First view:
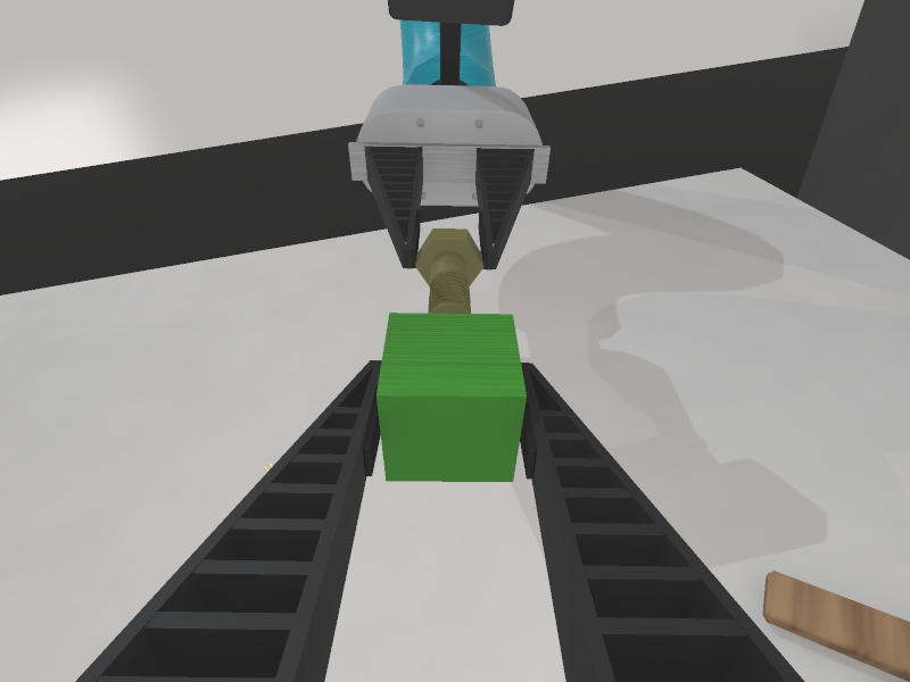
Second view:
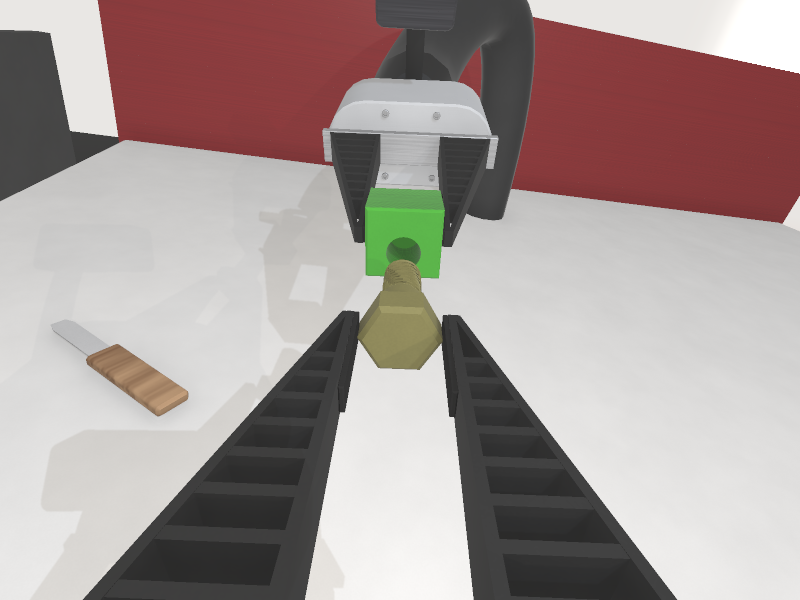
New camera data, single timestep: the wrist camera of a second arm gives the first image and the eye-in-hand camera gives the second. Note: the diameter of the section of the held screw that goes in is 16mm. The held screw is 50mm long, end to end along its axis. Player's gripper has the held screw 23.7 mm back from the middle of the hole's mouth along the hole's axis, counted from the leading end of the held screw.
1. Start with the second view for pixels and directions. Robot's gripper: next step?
It's lined up and straight, so guide it straight in.
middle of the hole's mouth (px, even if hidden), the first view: x=449, y=365
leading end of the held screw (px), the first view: x=449, y=321
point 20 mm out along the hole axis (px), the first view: x=449, y=327
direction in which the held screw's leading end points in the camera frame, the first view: [0.01, 0.63, -0.77]
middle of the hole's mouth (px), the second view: x=403, y=253
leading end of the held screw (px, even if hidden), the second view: x=402, y=275
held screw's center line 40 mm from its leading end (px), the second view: x=400, y=325
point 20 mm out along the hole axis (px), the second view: x=402, y=271
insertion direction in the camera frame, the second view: [0.02, -0.49, 0.87]
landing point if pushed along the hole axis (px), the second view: x=403, y=253
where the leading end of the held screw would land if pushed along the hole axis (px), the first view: x=449, y=365
